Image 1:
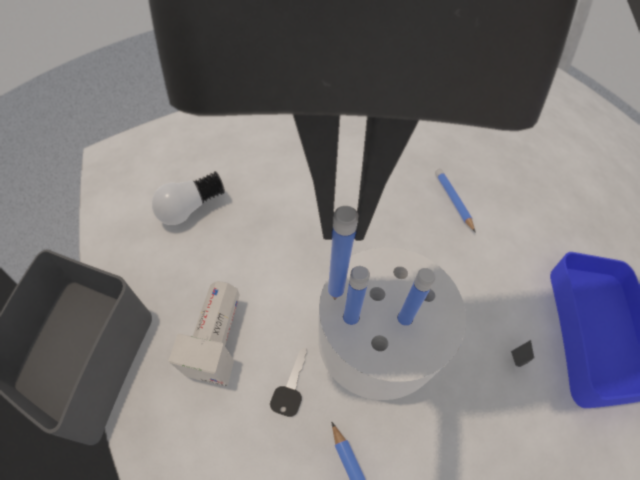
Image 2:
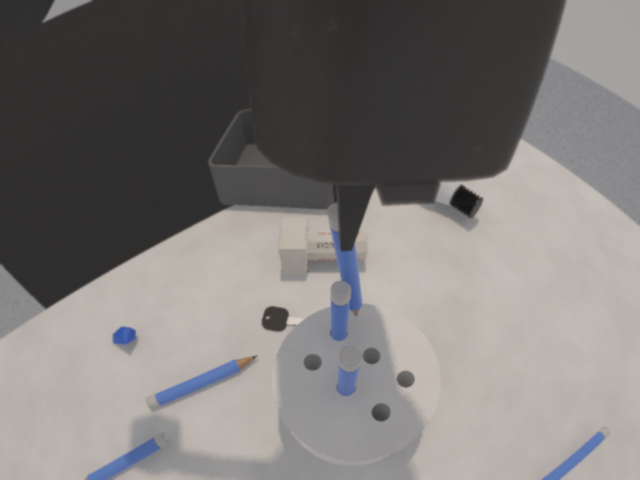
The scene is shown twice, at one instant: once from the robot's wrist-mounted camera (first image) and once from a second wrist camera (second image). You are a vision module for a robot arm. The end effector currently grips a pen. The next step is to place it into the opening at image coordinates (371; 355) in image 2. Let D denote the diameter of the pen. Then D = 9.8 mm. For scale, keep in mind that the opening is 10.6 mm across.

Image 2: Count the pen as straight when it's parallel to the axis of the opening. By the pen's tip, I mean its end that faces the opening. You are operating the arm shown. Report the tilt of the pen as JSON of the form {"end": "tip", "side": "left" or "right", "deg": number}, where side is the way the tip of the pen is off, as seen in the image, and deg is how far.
{"end": "tip", "side": "right", "deg": 7}

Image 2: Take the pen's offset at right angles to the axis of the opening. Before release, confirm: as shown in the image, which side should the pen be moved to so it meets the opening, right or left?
Right

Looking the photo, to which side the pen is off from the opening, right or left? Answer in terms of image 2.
Left

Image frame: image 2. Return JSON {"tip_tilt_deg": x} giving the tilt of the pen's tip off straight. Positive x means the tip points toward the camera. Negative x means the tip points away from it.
{"tip_tilt_deg": -3}

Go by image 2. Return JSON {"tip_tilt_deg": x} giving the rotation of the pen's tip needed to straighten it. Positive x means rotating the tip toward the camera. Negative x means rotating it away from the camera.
{"tip_tilt_deg": 3}

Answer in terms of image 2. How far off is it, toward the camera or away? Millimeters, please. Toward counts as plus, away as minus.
-24.5 mm

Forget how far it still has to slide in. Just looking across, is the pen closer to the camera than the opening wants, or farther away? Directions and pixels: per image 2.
farther away
